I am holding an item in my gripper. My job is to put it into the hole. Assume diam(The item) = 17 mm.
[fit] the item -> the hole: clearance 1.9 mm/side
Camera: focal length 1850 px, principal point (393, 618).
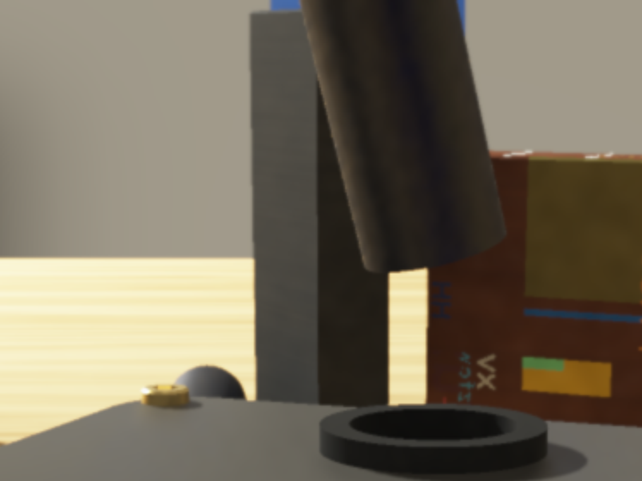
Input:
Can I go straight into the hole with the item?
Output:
Not yet. Tilt the item's tail end 14 deg right and 8 deg away from the camera, pivoting on its lower end. Move the item 4.3 mm away from the camera. Then slide it straight in.

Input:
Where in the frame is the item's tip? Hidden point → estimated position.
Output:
(435, 249)

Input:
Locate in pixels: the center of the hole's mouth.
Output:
(433, 423)

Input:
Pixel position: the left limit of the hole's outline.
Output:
(349, 422)

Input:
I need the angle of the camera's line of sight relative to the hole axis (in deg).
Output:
79

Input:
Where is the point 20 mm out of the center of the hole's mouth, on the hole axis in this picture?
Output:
(435, 258)

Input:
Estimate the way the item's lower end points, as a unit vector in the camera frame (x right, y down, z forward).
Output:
[0.23, 0.89, 0.40]

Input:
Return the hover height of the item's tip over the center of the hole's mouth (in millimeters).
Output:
21.5

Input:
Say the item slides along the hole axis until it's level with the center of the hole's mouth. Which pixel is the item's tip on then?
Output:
(432, 430)
